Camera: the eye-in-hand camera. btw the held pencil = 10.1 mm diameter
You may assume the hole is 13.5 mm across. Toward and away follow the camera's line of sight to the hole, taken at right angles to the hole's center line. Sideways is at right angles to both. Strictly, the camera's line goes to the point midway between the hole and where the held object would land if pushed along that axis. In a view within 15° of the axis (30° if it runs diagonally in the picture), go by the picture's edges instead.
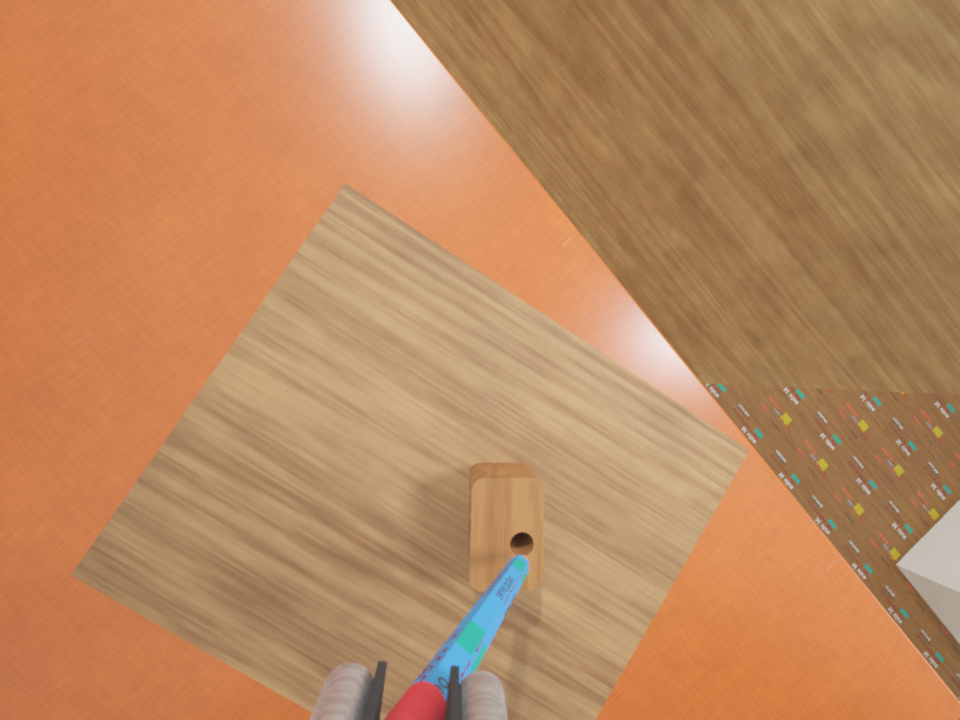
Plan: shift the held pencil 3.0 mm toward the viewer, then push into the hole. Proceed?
Not yet. Tilt the held pencil's back end 13° to the right and 19° away from the viewer, pivoting on its leading end. Then make that move, and guide it straight in.
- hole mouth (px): (521, 544)
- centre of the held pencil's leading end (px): (525, 555)
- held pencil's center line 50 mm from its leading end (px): (507, 583)
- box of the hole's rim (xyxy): [510, 532, 533, 556]
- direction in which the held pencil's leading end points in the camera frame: [0.25, 0.25, 0.94]
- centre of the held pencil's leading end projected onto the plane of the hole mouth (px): (523, 549)
